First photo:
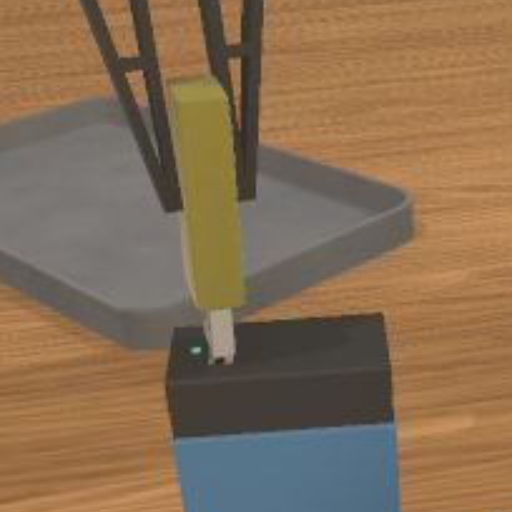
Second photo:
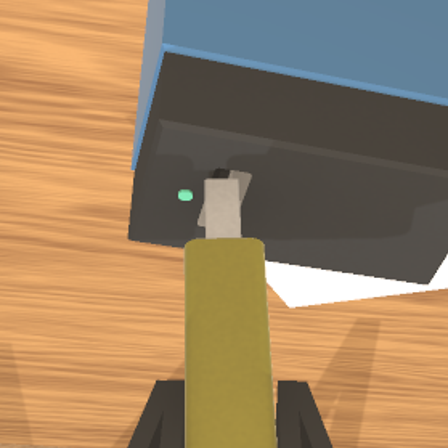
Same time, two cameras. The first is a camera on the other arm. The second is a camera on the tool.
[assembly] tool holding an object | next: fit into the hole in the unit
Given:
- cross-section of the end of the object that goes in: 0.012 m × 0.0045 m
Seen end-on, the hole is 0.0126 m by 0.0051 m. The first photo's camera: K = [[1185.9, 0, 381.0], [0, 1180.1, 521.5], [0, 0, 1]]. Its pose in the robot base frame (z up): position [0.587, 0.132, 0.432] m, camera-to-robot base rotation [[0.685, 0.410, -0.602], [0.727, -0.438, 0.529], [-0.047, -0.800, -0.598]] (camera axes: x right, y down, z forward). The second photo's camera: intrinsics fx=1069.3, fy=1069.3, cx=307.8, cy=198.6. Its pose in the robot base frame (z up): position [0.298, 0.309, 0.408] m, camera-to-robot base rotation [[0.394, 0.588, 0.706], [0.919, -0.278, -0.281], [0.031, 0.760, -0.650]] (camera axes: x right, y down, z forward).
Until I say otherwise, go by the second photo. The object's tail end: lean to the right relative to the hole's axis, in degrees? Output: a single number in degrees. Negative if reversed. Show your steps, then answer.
Tip at (221,206)
30 mm back along its center line: (228,399)
If it were straight, that would be at (216,400)
The difference has a component of 11.9 px to the right
At about 8.46 px/mm, that's 11.9 / 8.46 = 1.4 mm
Its tail end leans asin(1.4 / 30) = 3° that way, so its tip points to the left
Answer: 3
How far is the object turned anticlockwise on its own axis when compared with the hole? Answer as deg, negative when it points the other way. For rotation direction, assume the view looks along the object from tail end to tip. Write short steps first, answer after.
Across its tip, its midline runs from (205,207) to (238,206)
Matched to the hole, that would run from (205,204) to (237,208)
So it's rolled about 13° anticlockwise
Answer: 13
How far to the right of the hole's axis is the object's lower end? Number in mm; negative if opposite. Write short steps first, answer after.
Tip at (221,206), hole at (223,200)
Gap along the axis ≈ 1.2 mm
Pushed straight in, it lands at (221,200)
Its miss has a component of 2.0 px to the left
Scale that way ≈ 7.29 px/mm
Offset = 2.0 / 7.29 = 0.3 mm
Answer: -0.3
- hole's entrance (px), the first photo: (221,349)
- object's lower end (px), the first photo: (219,344)
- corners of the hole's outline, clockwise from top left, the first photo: (211,336), (234,335), (232,363), (208,364)
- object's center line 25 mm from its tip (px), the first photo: (209,232)
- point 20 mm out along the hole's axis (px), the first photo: (209,262)
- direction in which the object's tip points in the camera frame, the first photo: [0.00, 0.81, 0.59]
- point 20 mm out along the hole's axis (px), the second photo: (220,321)
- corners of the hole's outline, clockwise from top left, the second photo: (215,167), (252,173), (231,230), (196,225)
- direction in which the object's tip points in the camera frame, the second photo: [-0.08, -0.76, 0.65]
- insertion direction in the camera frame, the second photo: [-0.03, -0.76, 0.65]
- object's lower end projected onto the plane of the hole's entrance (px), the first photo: (220,349)
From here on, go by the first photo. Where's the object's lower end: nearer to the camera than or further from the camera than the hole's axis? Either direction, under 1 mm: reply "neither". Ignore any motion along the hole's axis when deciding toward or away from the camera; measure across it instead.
neither
